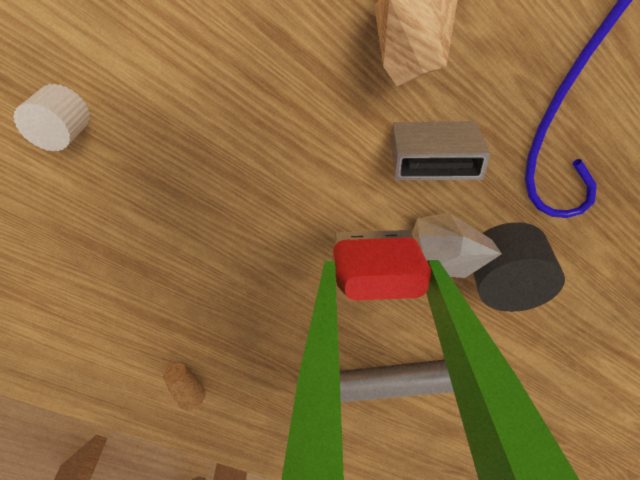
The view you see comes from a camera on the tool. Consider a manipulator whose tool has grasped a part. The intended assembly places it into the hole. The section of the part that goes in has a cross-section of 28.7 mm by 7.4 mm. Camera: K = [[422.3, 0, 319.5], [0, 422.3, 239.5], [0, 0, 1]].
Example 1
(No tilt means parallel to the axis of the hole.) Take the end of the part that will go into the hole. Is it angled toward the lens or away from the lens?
Away from the lens
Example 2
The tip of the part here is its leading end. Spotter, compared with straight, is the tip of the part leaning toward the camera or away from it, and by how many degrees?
Away from the camera, 13°
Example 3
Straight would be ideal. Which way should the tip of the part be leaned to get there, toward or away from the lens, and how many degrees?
Toward the lens, 13°
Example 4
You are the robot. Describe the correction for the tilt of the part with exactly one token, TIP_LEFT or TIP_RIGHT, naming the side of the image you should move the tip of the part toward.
TIP_RIGHT
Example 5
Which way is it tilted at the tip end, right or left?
left
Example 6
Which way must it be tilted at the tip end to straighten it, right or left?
right
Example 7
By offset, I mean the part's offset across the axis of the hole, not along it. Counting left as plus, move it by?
-28.9 mm
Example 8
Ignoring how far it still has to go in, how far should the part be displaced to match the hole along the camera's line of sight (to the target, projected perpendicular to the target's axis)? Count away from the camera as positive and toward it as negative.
-16.8 mm
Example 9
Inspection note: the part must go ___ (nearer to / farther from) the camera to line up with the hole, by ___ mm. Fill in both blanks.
Nearer to, 16.8 mm
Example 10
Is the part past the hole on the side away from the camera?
Yes
